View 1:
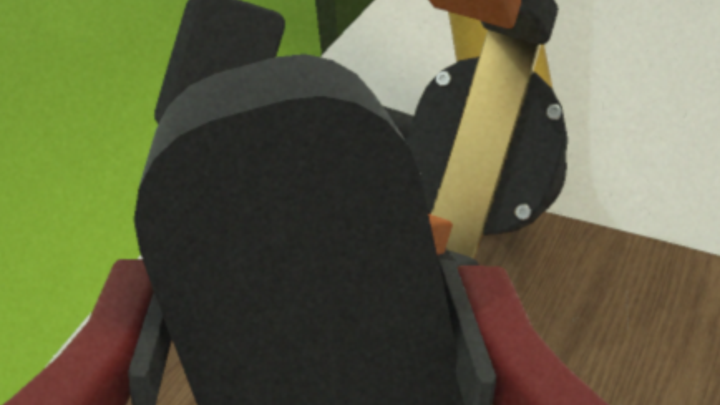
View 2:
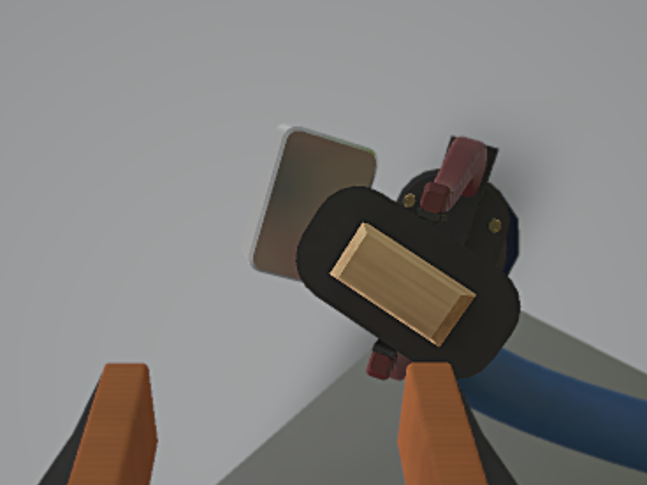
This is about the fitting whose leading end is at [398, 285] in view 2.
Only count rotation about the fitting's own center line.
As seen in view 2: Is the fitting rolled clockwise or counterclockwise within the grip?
Clockwise

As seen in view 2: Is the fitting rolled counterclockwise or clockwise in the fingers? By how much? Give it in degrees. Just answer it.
16° clockwise

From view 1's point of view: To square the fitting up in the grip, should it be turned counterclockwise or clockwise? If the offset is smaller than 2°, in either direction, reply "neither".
Clockwise

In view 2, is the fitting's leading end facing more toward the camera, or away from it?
Toward

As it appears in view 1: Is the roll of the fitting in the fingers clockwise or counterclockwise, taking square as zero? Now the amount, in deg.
16° counterclockwise
